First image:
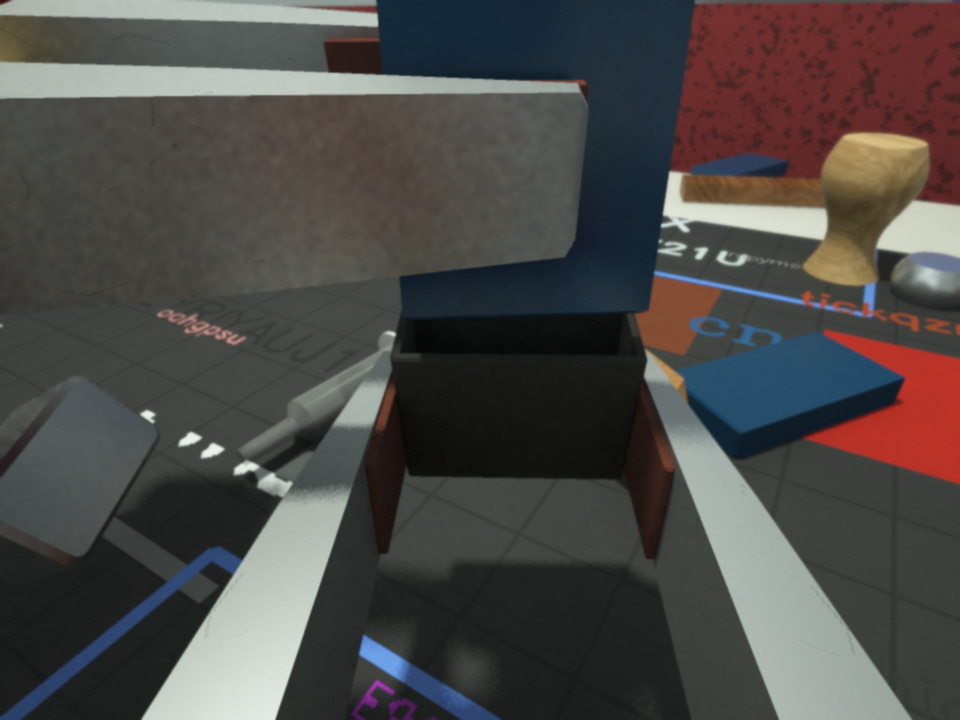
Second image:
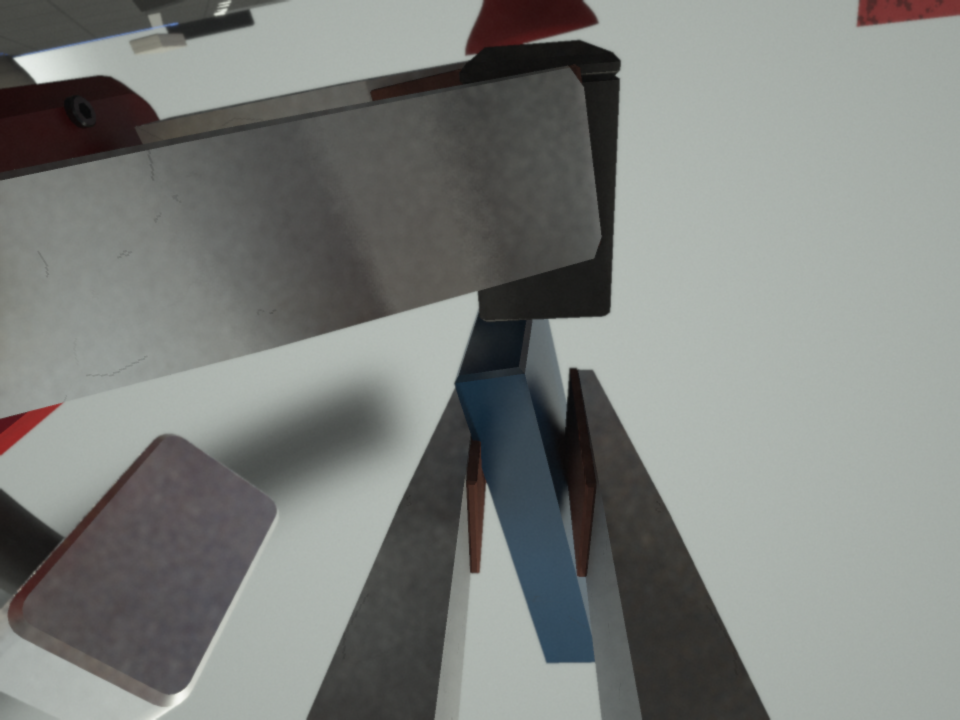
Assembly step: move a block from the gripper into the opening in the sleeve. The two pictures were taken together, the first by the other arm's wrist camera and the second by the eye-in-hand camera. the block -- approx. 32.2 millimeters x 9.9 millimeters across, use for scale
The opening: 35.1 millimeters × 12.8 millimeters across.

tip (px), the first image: [522, 303]
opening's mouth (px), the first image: [517, 328]
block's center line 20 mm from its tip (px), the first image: [527, 151]
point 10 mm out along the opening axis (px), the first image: [519, 273]
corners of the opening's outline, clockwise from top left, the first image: [410, 304], [624, 305], [637, 355], [399, 353]
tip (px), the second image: [501, 318]
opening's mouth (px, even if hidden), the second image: [540, 262]
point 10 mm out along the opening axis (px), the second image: [541, 323]
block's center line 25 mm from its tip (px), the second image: [533, 442]
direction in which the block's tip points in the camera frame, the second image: [-0.24, -0.84, -0.49]
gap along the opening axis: 9 mm
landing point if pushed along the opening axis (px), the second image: [497, 263]
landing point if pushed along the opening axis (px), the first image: [520, 353]
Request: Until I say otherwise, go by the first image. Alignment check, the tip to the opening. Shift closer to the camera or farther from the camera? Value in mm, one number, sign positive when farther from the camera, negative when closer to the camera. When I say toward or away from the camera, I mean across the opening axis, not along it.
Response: 6
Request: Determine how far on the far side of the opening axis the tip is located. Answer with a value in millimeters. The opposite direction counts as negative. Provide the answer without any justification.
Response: -6
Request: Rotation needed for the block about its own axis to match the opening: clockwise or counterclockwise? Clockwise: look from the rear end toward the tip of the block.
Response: clockwise
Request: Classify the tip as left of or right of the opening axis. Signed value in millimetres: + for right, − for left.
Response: 1
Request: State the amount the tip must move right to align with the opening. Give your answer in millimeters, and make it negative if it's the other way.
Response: -1
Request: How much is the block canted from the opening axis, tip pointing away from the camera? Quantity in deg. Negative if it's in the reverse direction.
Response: -10
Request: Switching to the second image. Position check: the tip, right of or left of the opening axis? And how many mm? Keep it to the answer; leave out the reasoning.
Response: 6 mm left
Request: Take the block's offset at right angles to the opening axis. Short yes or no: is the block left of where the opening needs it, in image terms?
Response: Yes
